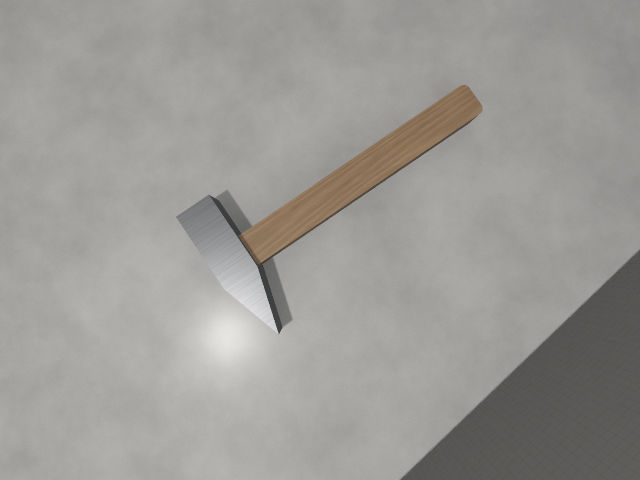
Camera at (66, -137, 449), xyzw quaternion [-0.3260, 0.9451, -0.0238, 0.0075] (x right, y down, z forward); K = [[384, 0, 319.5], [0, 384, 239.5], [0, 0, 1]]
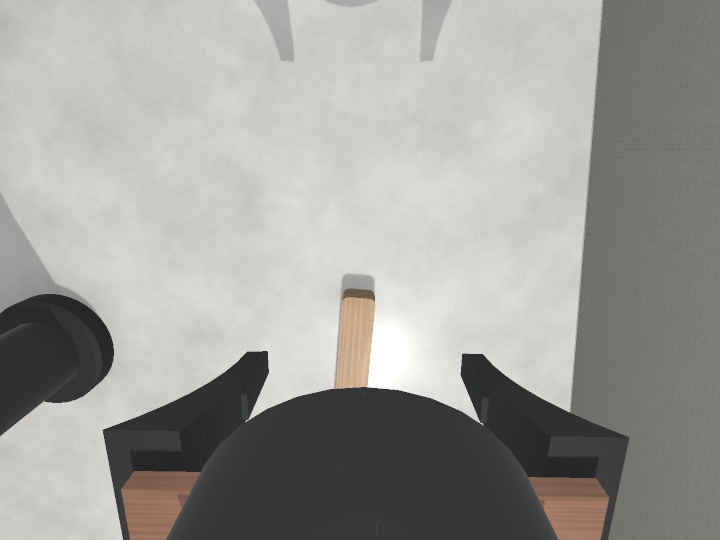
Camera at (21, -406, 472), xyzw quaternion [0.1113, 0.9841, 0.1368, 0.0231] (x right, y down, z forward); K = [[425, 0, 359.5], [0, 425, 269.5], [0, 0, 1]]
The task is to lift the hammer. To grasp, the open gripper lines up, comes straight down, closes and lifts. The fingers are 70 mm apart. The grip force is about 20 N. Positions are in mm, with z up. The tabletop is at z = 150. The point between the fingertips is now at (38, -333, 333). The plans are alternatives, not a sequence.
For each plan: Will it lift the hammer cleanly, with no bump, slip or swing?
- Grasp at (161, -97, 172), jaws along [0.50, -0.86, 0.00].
No
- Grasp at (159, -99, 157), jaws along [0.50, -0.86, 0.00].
No
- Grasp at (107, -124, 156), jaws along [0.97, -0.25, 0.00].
Yes
